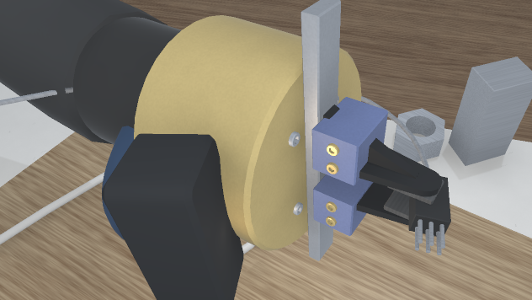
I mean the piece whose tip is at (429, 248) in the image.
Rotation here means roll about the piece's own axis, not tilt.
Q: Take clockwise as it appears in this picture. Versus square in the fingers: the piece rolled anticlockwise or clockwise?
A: Clockwise
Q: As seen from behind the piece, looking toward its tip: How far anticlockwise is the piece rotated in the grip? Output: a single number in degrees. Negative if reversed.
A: 7
